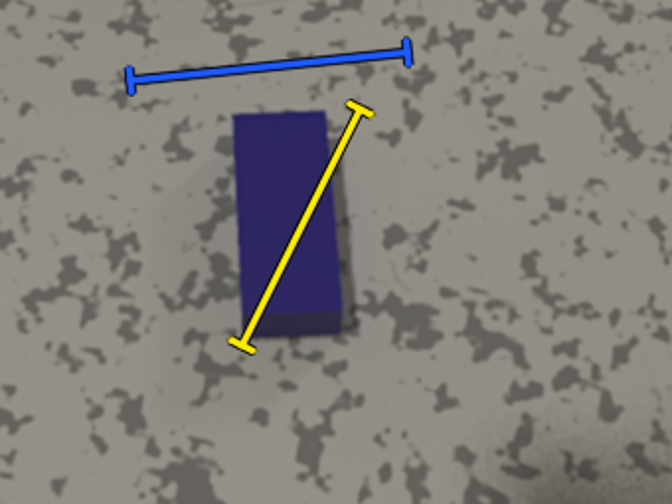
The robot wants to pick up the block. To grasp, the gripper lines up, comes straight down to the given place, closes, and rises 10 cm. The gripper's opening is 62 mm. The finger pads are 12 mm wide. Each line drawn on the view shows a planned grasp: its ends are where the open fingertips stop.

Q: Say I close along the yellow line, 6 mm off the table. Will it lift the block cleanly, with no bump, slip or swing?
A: Yes.
